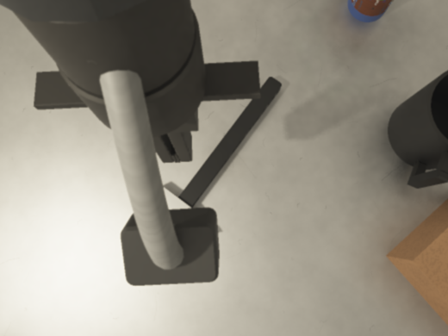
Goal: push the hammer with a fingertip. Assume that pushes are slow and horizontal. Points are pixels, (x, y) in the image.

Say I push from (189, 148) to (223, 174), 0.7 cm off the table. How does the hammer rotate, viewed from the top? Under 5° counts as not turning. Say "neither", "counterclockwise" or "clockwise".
clockwise
